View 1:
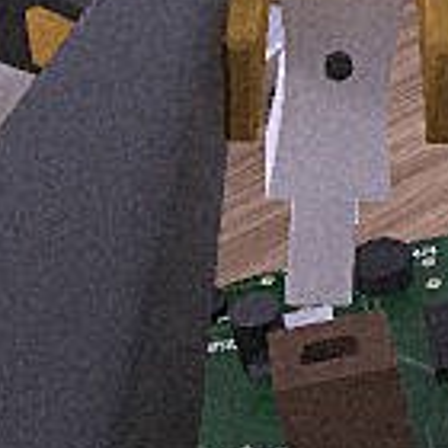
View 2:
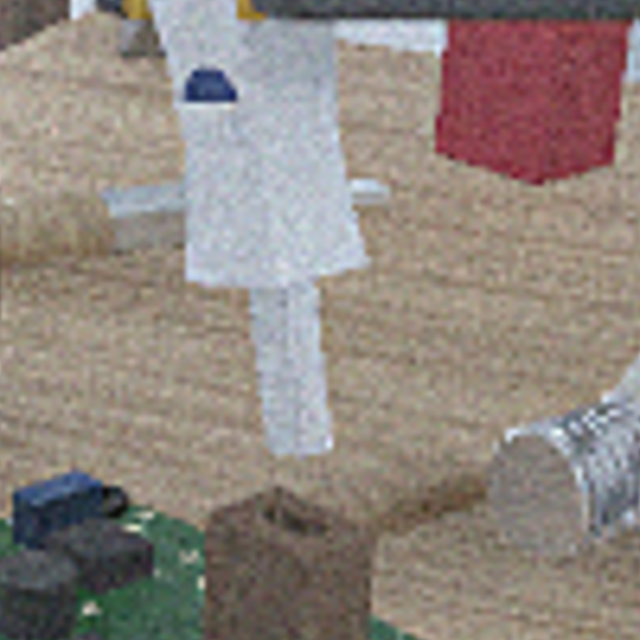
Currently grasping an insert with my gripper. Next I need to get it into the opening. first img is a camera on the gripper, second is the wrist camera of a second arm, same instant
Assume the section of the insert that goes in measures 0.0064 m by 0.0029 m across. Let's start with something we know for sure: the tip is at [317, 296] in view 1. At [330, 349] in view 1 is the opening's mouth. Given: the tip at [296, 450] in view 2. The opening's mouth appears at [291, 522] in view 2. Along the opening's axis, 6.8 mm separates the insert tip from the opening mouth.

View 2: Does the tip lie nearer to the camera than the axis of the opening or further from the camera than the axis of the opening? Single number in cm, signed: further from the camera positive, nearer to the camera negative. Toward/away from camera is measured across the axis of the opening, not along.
0.00

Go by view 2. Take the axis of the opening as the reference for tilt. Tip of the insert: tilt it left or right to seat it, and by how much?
Left by 10.0°

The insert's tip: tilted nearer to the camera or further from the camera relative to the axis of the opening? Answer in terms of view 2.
Nearer

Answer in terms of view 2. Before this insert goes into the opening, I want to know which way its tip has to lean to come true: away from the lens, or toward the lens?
Away from the lens

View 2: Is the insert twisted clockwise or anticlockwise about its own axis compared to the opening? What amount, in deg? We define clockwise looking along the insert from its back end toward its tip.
3.1° clockwise

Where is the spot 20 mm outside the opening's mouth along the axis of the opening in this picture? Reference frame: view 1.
[292, 188]

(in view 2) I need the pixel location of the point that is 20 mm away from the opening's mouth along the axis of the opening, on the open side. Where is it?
[305, 302]

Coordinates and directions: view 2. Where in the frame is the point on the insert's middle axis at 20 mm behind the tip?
[269, 213]

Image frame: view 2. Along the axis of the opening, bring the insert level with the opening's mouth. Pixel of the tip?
[291, 522]

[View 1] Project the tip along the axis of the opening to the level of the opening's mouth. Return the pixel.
[330, 349]

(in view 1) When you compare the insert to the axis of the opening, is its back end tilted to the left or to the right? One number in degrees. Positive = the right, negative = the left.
13.8

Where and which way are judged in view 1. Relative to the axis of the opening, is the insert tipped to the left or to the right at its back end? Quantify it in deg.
13.8° right
